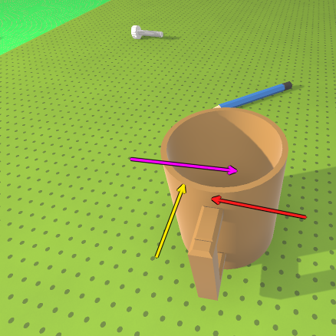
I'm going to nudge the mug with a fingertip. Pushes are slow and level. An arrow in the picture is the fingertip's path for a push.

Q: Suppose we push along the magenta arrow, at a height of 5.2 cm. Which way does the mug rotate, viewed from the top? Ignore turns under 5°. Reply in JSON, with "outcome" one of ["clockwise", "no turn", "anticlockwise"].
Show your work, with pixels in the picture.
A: The push goes from [131, 159] to [235, 170].
In the picture, it goes mostly right.
The center of mass is at [224, 201]. Projected to the push's height, it's at [224, 189].
The push's line passes above the center of mass.
Pushing right, above the center of mass, turns it clockwise.
Answer: {"outcome": "clockwise"}
